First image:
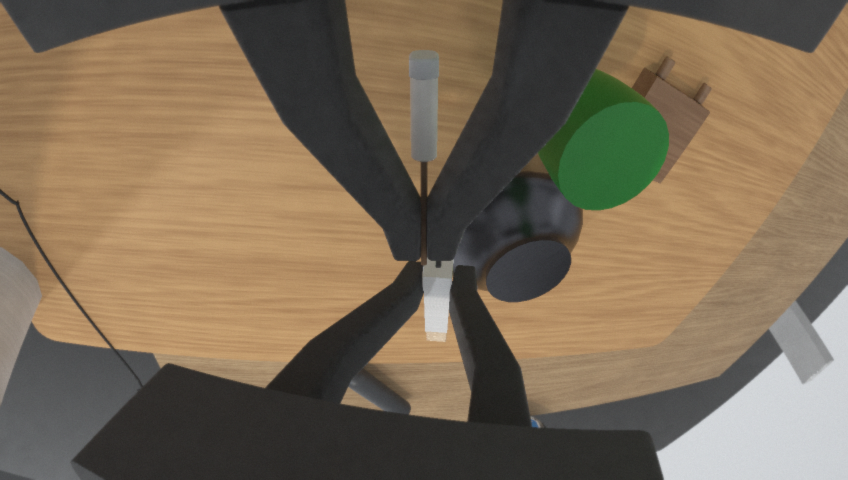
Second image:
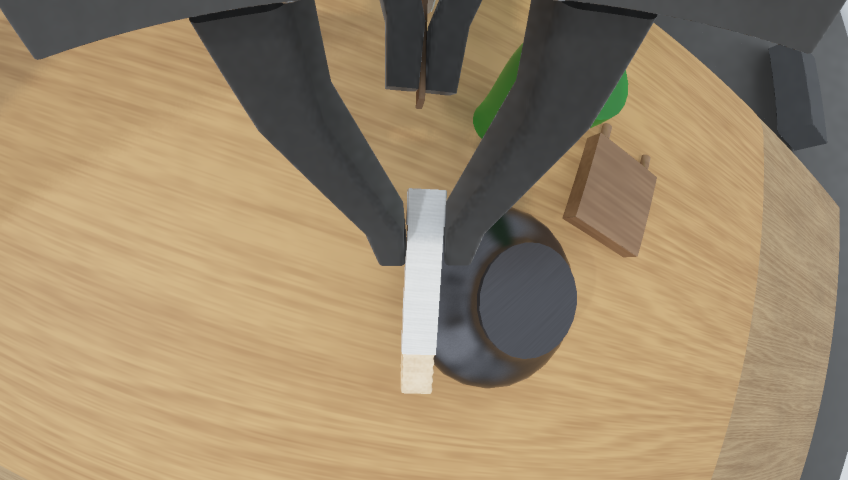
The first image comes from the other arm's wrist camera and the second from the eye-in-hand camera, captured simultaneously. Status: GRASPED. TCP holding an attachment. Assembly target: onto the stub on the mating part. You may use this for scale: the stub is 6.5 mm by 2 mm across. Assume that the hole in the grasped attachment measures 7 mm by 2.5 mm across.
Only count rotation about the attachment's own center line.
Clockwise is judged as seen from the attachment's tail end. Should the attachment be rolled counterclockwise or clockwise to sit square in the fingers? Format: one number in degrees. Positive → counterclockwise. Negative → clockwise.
3

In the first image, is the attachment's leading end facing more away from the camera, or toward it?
toward

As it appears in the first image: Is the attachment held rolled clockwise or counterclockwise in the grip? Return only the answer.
counterclockwise
